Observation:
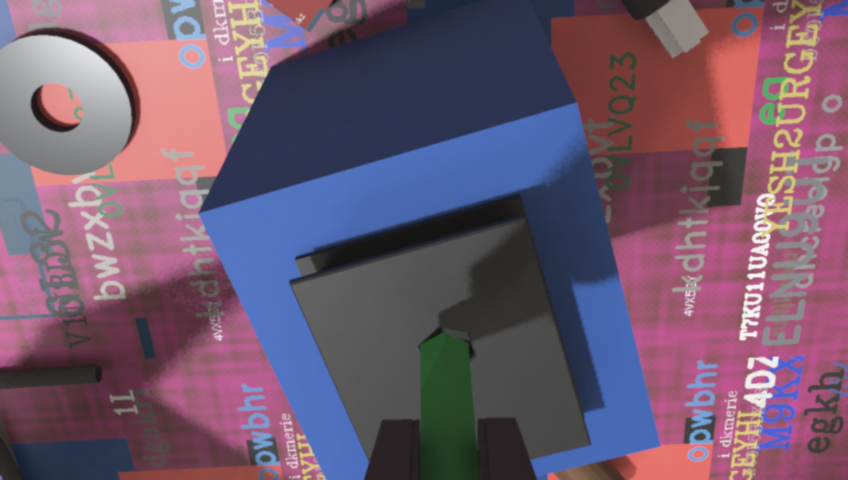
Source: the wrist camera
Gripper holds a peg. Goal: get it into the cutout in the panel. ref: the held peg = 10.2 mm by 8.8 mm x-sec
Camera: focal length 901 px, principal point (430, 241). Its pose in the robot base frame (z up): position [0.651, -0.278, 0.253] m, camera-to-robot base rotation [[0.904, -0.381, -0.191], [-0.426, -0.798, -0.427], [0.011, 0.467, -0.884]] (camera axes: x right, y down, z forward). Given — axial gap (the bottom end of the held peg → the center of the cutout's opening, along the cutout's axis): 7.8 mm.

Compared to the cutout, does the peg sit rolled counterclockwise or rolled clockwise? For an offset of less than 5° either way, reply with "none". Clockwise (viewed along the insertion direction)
Clockwise
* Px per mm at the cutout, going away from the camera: 4.2
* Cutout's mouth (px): (447, 351)
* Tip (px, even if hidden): (444, 353)
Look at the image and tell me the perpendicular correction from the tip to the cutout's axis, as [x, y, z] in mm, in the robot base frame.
[-1.4, -4.8, 0.0]
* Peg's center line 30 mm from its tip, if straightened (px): (449, 464)
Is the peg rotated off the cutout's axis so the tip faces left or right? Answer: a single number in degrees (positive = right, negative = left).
0
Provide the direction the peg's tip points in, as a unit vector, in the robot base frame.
[0.00, 0.00, -1.00]
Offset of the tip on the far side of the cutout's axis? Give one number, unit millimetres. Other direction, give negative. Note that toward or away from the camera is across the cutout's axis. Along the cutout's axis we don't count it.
-5
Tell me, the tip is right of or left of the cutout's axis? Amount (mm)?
Left, 1 mm
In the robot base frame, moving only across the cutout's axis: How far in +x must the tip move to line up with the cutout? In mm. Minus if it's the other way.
-1
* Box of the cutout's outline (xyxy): [420, 329, 474, 372]
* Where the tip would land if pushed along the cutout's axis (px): (443, 330)
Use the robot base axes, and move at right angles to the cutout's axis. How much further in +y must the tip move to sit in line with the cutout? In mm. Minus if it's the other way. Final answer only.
-5
